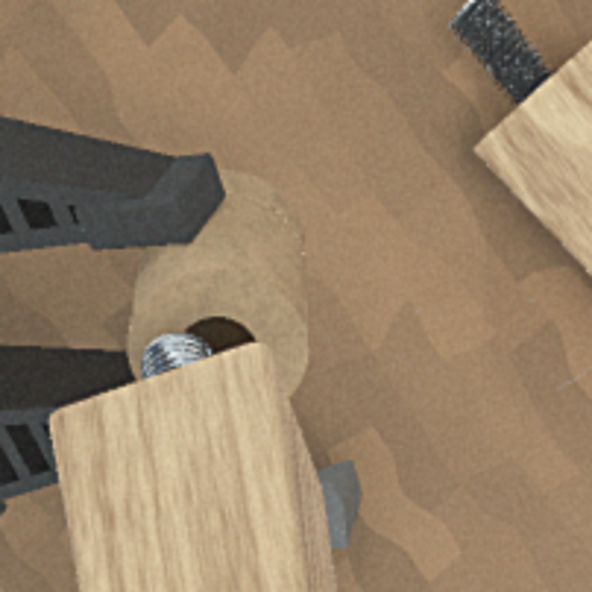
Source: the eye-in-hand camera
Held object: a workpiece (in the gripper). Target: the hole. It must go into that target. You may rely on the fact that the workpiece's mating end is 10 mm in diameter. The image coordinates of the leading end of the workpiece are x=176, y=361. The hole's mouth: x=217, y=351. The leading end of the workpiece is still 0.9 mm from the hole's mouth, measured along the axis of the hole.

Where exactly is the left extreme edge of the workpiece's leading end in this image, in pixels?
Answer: x=140, y=361

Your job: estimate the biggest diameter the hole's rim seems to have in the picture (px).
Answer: 80

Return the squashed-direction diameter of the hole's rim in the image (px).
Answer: 69

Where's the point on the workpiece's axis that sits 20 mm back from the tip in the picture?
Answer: x=192, y=458

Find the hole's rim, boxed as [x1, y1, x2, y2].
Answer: [177, 316, 258, 385]

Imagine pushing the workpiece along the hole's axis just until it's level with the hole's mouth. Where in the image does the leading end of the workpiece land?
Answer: x=176, y=357

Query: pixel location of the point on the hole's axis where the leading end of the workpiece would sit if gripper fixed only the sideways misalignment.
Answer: x=217, y=355

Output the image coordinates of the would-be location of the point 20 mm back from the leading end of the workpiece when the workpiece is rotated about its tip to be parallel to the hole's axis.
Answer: x=166, y=452

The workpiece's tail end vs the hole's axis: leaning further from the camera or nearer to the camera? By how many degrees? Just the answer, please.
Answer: 2° further

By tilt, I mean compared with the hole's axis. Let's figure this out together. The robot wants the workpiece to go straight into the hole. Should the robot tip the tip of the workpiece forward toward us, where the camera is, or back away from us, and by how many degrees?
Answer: Back away from us, 2 degrees.

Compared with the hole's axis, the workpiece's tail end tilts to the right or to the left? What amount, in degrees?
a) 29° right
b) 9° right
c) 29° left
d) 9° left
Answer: b

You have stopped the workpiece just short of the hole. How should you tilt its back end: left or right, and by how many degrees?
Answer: Left, 9°

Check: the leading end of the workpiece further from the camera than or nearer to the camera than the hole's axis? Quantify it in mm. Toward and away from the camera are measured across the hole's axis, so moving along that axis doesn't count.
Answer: 1.5 mm further

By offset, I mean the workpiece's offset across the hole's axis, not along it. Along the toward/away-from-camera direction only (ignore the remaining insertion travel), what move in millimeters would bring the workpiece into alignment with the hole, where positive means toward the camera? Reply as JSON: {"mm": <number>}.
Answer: {"mm": 1.5}
